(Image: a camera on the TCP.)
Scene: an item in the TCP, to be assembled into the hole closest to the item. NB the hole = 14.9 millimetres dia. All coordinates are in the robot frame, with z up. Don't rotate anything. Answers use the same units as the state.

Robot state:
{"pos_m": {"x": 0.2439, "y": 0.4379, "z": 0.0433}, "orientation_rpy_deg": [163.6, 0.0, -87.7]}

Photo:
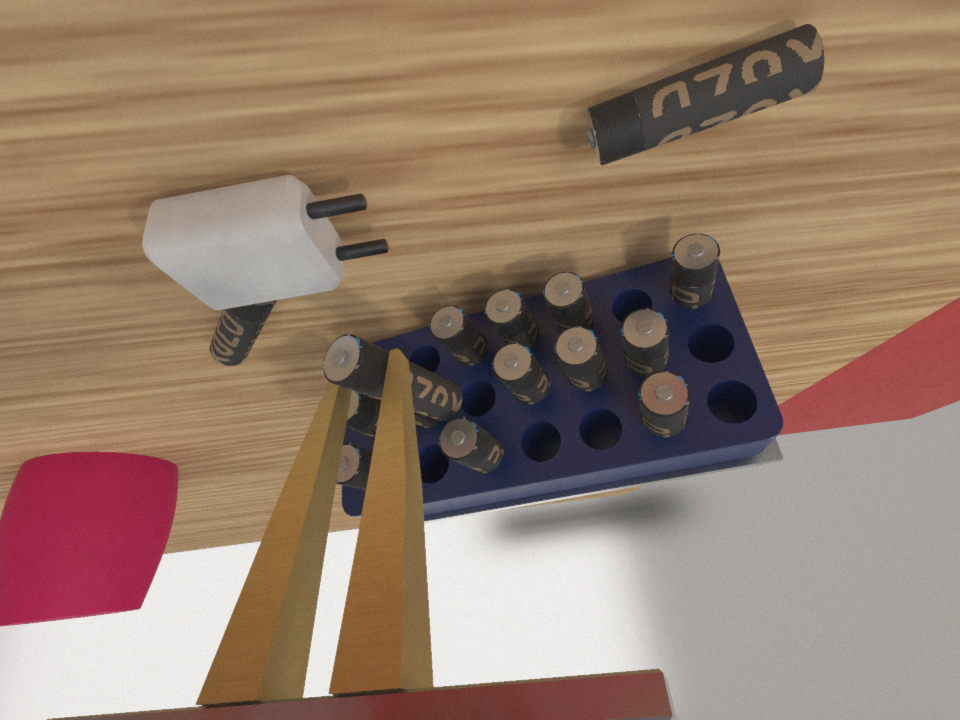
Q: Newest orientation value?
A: [163.6, 0.0, -87.7]
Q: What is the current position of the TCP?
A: {"x": 0.2439, "y": 0.4379, "z": 0.0433}
